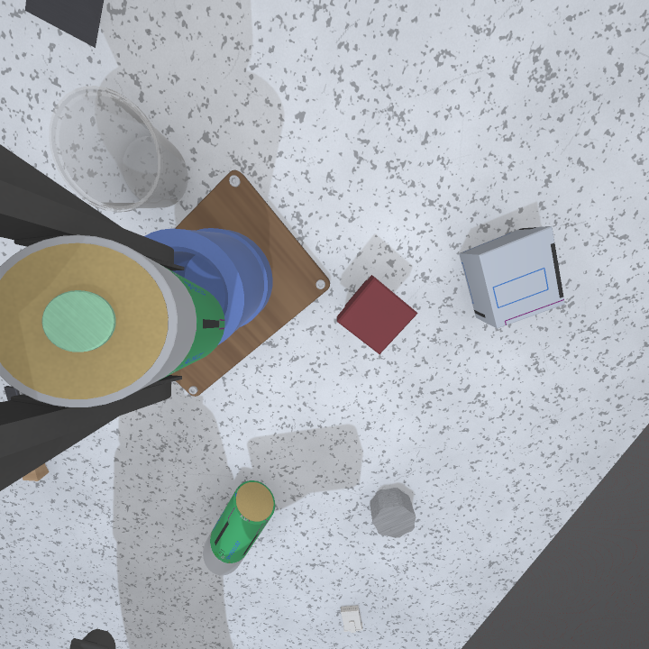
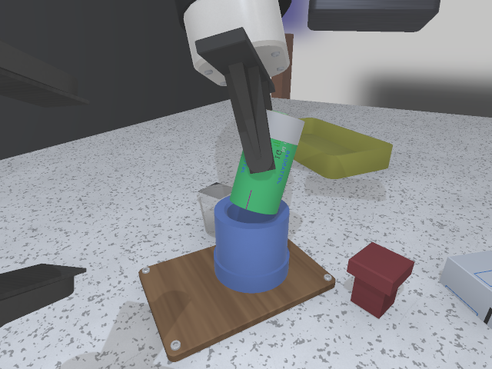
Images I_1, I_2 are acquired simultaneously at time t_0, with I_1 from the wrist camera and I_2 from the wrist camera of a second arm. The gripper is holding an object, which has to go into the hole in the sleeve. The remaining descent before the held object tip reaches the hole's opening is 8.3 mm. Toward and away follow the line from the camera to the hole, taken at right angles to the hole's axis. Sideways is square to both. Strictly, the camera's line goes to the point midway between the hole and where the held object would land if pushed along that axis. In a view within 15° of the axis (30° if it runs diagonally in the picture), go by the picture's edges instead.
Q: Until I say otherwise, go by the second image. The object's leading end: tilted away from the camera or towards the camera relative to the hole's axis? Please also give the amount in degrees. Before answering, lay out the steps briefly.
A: If it were straight, the object would be seen about 62° from end-on
It's seen about 77° from end-on
Its back end leans 77 - 62 = 15° away from the camera, so its leading end points towards the camera
Answer: 15 degrees towards

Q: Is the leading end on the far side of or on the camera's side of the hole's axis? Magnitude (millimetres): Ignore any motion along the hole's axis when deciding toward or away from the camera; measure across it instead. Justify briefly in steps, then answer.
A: The second image: leading end at (253, 205), hole at (251, 208)
The first image: leading end at (182, 323), hole at (182, 294)
Let g be the gap along the axis, d the offset away from the second image's camera, and s the offset to the right in the second image
s ≈ 1.1 mm
In the second image it looks 2.0 mm out along the axis: 0.87 g + 0.49 d = 2.0
In the first image it looks 10.9 mm across the axis (down is positive): -0.99 d + 0.16 s = 10.9
Solving: g = 8.4 mm, d = -10.8 mm
Answer: 10.8 mm to the camera's side

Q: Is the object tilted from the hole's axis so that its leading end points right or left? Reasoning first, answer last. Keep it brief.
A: Leading end at (253, 205)
50 mm back along its center line: (274, 131)
If it were straight, that would be at (254, 131)
The difference has a component of 21.1 px right
At about 1.63 px/mm, that's 21.1 / 1.63 = 12.9 mm
Its back end leans asin(12.9 / 50) = 15° that way, so its leading end points left
Answer: left
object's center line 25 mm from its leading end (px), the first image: (158, 322)
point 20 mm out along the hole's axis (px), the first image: (153, 304)
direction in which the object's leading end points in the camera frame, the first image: [-0.20, 0.00, 0.98]
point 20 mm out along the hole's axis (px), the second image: (251, 182)
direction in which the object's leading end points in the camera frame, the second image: [-0.27, 0.95, 0.18]
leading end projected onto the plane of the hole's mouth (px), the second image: (253, 216)
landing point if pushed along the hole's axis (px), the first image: (192, 317)
